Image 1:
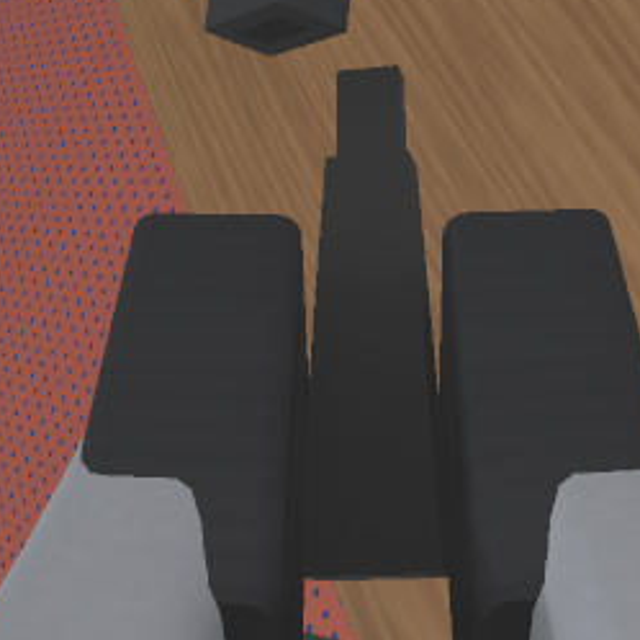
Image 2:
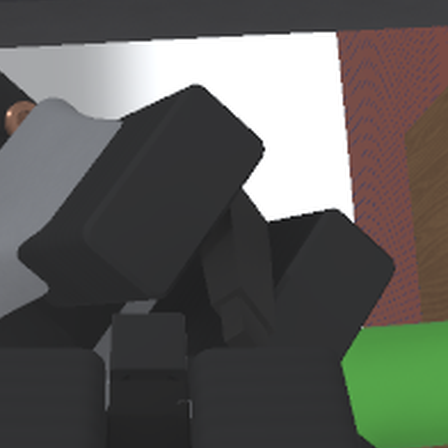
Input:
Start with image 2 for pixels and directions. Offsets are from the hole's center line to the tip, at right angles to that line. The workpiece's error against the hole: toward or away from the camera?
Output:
Away

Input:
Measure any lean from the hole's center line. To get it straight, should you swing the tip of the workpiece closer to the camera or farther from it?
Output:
farther

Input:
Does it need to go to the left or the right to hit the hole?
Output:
left

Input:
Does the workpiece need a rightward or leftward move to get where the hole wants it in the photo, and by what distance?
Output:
Leftward, 8 mm

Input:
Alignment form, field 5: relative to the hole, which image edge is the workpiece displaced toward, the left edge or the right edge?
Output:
Right edge
